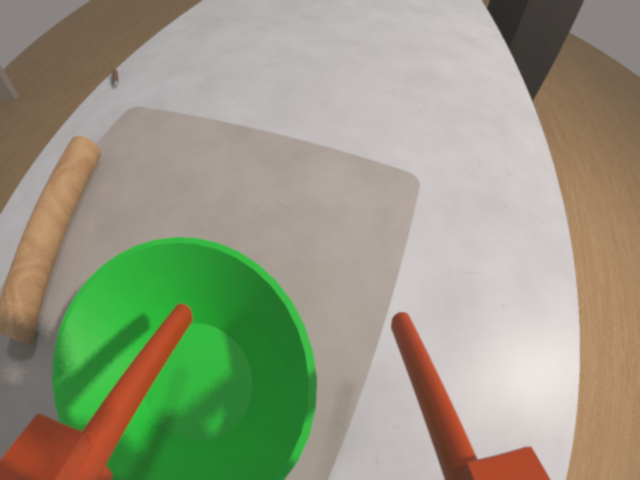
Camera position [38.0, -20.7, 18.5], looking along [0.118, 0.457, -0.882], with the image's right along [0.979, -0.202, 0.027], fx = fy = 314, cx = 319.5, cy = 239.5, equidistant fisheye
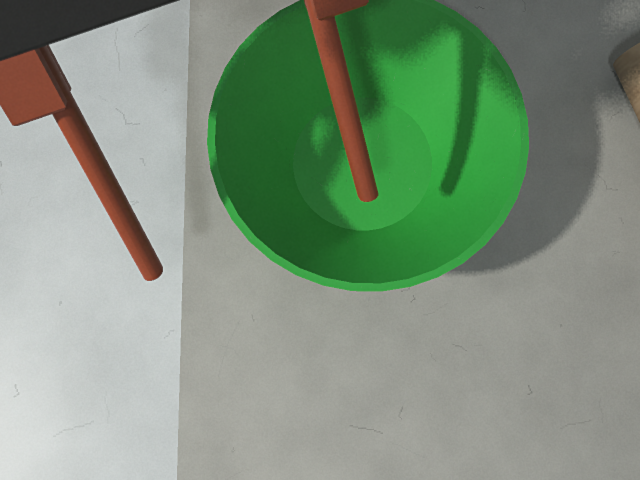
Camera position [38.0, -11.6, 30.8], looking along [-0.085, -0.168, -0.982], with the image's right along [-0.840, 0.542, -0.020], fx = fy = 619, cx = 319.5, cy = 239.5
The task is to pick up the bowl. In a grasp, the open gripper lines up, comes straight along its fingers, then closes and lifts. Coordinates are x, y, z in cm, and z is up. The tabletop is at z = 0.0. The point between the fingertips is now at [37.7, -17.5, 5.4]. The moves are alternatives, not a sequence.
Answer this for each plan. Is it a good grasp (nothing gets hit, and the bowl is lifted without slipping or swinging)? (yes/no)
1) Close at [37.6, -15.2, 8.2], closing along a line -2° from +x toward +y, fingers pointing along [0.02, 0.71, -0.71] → no
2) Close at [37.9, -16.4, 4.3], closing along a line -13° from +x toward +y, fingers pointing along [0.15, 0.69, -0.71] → no
